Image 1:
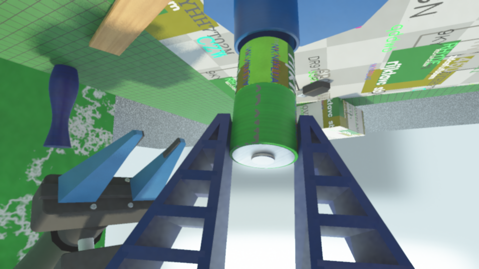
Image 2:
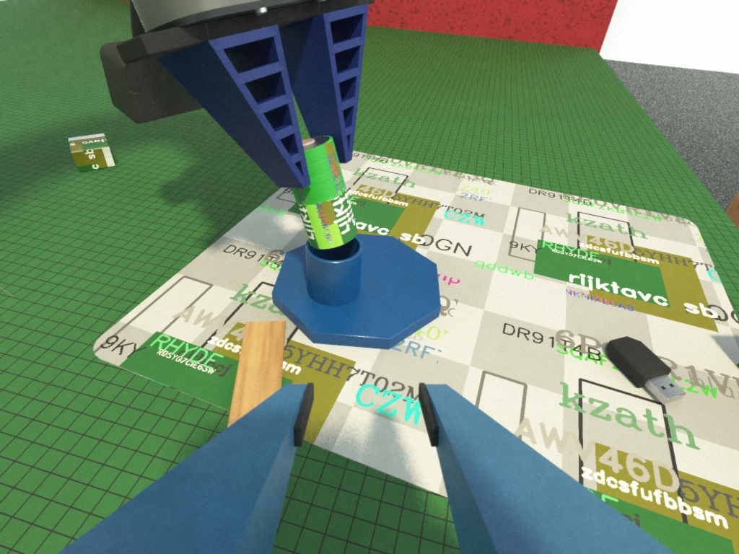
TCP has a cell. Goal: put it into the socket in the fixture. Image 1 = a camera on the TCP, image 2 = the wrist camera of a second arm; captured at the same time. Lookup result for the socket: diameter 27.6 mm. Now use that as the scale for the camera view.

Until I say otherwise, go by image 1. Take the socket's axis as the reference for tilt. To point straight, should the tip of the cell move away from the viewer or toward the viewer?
toward
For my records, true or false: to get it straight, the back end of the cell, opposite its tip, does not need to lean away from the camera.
False
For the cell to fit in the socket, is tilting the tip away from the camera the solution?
No
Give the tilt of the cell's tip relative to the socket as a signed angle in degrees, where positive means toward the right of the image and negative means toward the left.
+3°
